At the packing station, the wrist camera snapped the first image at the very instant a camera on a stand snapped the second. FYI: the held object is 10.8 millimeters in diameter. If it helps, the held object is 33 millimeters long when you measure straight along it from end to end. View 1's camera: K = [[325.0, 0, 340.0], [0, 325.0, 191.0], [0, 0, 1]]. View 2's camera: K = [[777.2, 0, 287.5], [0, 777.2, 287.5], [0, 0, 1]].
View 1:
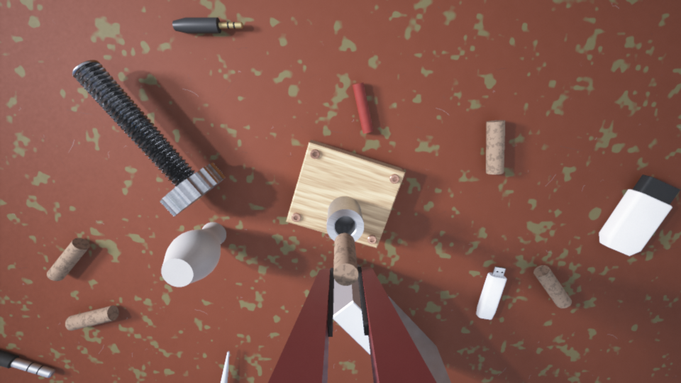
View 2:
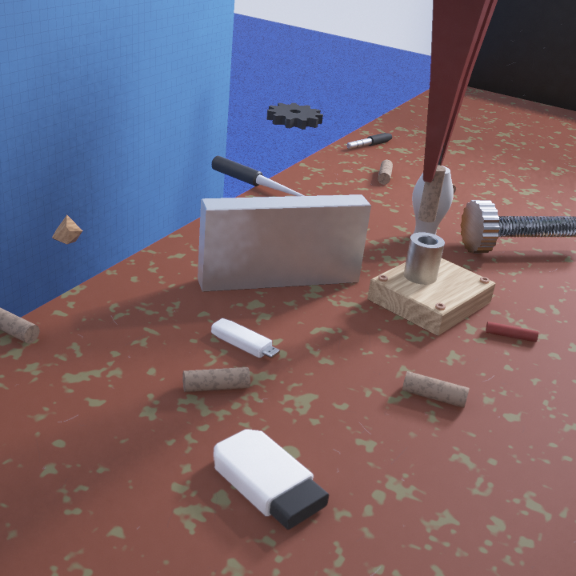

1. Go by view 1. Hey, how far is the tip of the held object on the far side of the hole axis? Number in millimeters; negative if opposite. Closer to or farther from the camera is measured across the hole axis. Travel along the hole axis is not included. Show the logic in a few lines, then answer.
View 1: tip at (344, 242), hole at (345, 226)
View 2: tip at (426, 218), hole at (427, 240)
Let g be the gap along the axis, d the offset away from view 1's camera, and s the offset to the right in view 1
s ≈ -0.8 mm
In view 1 it looks 8.2 mm out along the axis: 0.37 g + 0.93 d + 0.01 s = 8.2
In view 2 it looks 12.8 mm out along the axis: 0.91 g + 0.06 d - 0.42 s = 12.8
Solving: g = 13.5 mm, d = 3.5 mm
Answer: 3.5
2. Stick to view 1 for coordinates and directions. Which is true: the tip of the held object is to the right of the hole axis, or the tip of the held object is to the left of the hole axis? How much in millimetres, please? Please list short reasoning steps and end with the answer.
Tip at (344, 242), hole at (345, 226)
Gap along the axis ≈ 13.5 mm
Pushed straight in, it lands at (344, 232)
Its miss has a component of 1.4 px to the left
Scale that way ≈ 1.76 px/mm
Offset = 1.4 / 1.76 = 0.8 mm
Answer: left, 0.8 mm
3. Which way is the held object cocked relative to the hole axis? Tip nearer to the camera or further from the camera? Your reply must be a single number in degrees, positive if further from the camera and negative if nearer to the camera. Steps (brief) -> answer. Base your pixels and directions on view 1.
If it were straight, the held object would be seen about 24° from end-on
It's seen about 24° from end-on
Its rear end leans 24 - 24 = 0°
Answer: 0
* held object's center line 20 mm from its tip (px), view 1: (345, 260)
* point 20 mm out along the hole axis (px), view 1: (346, 241)
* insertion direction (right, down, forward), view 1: [-0.01, -0.27, 0.96]
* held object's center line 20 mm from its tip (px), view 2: (432, 188)
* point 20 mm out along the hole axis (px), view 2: (433, 210)
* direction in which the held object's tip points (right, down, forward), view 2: [-0.10, 0.86, 0.50]
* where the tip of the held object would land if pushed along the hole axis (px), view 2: (422, 238)
